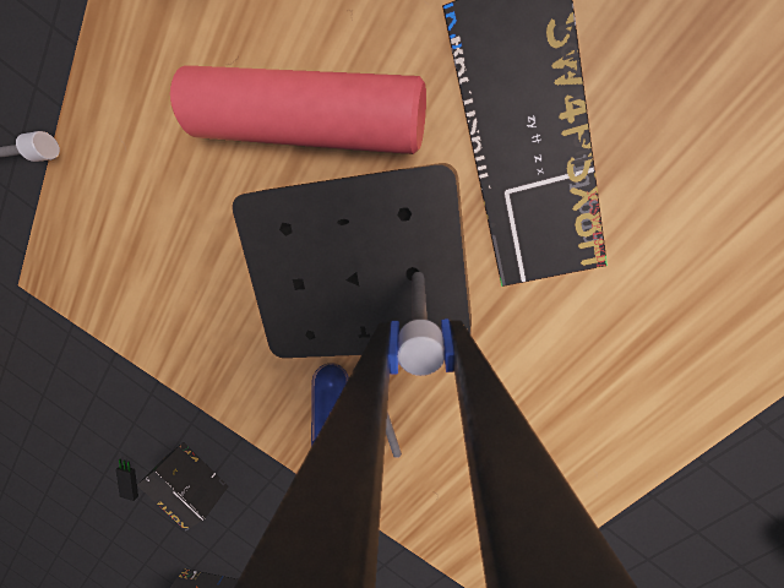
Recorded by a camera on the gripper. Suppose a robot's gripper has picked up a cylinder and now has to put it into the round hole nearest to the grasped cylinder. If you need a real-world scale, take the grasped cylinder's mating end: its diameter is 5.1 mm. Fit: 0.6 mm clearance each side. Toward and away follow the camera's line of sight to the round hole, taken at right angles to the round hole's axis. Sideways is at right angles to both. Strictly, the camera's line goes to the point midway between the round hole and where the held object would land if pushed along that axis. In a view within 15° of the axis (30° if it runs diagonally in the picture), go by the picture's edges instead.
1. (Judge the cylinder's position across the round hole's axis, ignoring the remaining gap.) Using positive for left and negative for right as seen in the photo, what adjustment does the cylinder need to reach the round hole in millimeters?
+2.5 mm

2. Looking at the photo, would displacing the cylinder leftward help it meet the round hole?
Yes

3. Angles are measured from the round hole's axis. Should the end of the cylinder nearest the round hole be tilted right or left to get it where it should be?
right

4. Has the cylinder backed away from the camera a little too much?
No

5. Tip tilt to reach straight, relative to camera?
3° away from the camera.

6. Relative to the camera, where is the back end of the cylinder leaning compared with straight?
Away from the camera
